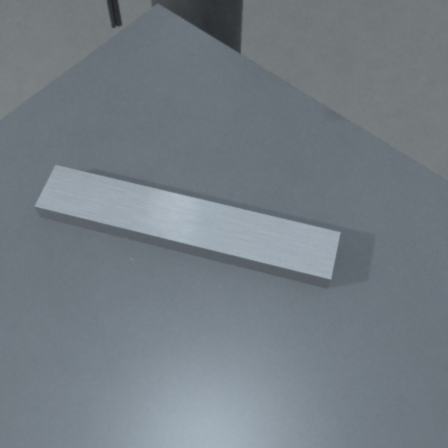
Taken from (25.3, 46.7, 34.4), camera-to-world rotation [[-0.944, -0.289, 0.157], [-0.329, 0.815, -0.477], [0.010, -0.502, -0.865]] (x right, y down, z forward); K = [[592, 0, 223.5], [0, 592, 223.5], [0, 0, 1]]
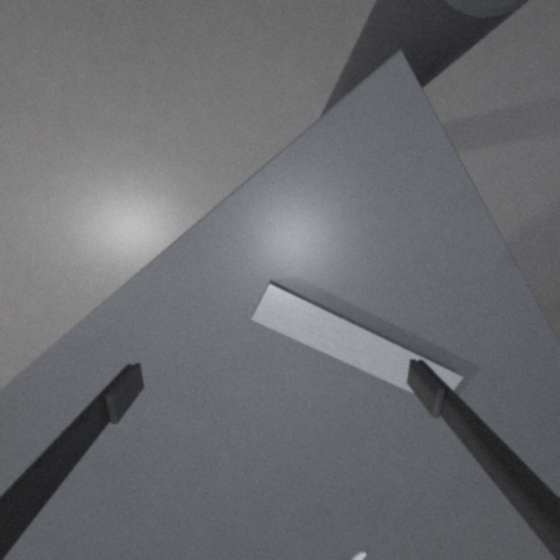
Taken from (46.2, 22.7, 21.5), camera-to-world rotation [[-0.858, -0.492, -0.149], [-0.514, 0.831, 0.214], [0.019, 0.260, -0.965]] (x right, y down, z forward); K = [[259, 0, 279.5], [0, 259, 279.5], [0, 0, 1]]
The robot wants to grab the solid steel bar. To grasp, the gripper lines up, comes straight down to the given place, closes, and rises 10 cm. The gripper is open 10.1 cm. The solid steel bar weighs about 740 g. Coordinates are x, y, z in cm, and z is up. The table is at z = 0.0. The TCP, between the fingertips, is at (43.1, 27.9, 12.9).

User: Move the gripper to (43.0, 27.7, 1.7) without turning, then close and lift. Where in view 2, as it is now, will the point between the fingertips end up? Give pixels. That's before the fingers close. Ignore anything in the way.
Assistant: (277, 287)

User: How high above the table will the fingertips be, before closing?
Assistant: 1.7 cm

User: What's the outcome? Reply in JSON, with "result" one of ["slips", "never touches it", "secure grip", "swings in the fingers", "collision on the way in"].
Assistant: {"result": "never touches it"}
